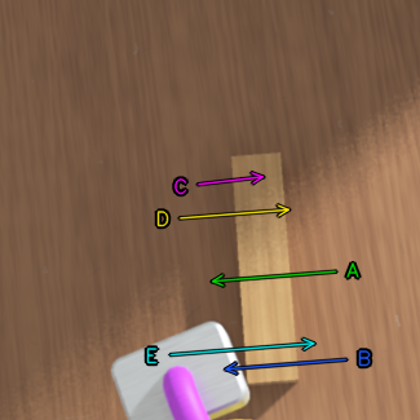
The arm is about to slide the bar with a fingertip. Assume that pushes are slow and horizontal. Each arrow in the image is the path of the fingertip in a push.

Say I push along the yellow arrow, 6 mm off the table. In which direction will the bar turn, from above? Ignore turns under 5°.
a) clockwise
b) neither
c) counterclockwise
a
